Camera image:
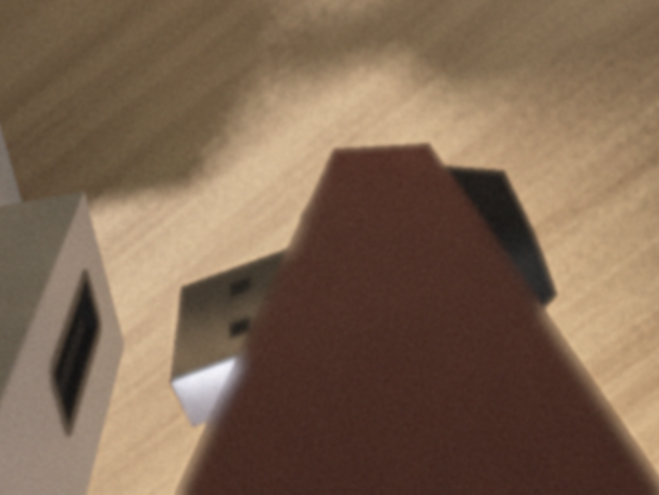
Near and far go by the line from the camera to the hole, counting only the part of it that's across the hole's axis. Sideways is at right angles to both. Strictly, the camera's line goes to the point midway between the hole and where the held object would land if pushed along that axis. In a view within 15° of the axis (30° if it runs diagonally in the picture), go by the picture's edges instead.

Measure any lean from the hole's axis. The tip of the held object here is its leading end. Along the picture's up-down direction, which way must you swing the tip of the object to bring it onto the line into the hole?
Upward
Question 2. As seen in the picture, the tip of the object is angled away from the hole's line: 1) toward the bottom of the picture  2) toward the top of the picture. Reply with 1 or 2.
1
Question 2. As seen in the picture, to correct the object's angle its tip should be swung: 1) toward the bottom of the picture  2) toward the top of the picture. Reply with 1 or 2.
2
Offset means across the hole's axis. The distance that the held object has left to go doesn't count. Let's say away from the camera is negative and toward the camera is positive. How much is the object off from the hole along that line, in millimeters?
+2.7 mm
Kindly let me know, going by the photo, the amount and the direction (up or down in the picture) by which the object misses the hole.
Down, 1.7 mm
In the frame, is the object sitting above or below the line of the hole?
Below
